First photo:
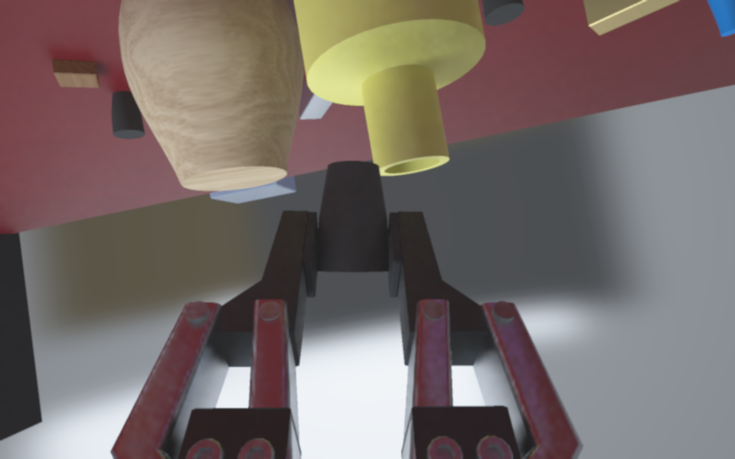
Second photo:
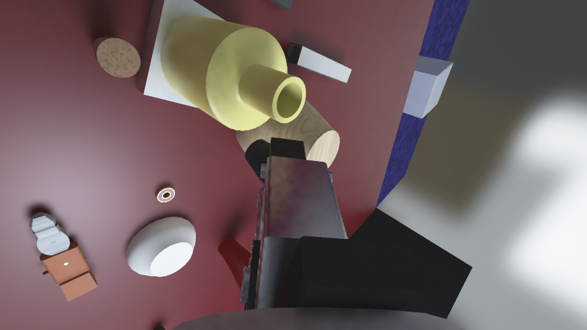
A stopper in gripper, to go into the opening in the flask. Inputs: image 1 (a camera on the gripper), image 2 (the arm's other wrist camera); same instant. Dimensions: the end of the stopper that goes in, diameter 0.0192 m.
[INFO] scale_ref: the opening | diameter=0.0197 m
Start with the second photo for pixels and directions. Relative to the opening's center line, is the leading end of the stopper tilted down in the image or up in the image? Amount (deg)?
8° up

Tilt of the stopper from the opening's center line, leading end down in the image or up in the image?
Up

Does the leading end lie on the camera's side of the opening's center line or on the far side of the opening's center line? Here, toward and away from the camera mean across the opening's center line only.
Camera's side

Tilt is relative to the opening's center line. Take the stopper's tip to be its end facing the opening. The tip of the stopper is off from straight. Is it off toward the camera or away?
toward

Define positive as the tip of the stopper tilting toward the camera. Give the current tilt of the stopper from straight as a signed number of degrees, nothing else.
6

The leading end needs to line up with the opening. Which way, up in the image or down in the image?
Up

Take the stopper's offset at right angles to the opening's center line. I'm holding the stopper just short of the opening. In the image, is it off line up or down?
down
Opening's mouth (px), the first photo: (412, 166)
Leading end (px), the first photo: (353, 166)
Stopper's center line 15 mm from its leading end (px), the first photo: (353, 219)
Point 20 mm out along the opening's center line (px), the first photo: (422, 222)
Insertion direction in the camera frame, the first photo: [-0.17, -0.98, 0.05]
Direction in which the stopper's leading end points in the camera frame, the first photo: [0.00, -1.00, 0.07]
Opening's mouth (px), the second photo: (289, 100)
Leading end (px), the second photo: (256, 150)
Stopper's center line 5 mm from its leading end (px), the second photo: (261, 156)
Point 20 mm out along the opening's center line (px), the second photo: (317, 113)
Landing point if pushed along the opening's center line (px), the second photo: (253, 149)
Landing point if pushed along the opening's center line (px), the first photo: (352, 158)
